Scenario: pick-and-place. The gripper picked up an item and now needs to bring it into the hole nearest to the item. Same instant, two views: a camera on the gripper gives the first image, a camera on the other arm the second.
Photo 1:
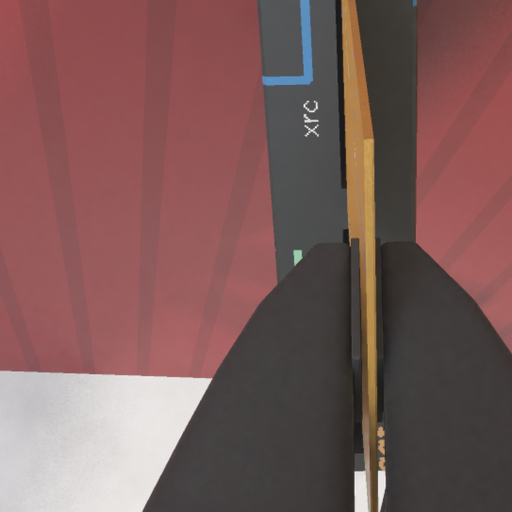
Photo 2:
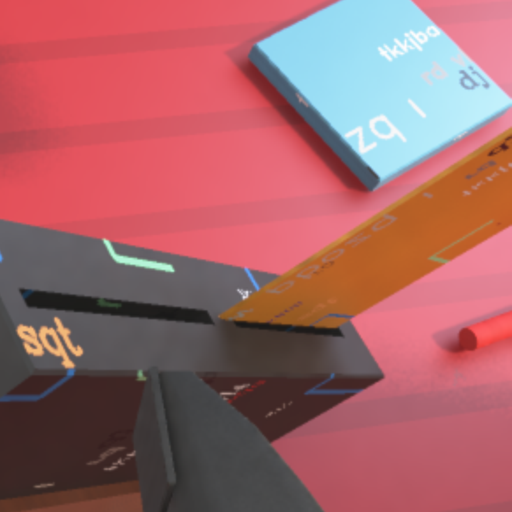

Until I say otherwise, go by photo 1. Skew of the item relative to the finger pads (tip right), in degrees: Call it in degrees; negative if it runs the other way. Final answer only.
-2
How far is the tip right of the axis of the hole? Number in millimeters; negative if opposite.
0
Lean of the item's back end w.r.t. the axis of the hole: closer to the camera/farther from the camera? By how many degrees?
Farther, 1 degree
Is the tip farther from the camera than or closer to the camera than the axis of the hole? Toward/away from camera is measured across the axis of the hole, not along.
Farther
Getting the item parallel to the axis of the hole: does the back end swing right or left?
Left
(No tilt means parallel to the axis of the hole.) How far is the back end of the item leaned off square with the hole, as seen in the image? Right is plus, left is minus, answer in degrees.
2°
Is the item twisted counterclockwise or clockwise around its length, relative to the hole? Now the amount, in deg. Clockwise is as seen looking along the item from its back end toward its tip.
0 degrees
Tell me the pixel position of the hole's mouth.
x=345, y=42
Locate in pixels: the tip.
x=346, y=80
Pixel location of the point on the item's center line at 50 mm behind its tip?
x=358, y=214
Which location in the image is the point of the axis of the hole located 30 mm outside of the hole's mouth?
x=344, y=104
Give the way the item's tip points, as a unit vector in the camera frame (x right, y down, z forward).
[-0.04, -0.52, 0.85]
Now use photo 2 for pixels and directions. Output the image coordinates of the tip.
x=282, y=322
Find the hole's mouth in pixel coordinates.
x=292, y=326
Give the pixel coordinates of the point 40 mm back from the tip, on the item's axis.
x=470, y=207
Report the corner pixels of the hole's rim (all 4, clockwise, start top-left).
x=228, y=312, x=337, y=325, x=344, y=337, x=236, y=327
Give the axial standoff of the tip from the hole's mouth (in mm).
1 mm
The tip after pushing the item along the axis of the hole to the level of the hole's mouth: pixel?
x=279, y=324
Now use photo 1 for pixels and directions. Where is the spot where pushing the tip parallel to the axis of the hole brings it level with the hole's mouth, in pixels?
x=346, y=79
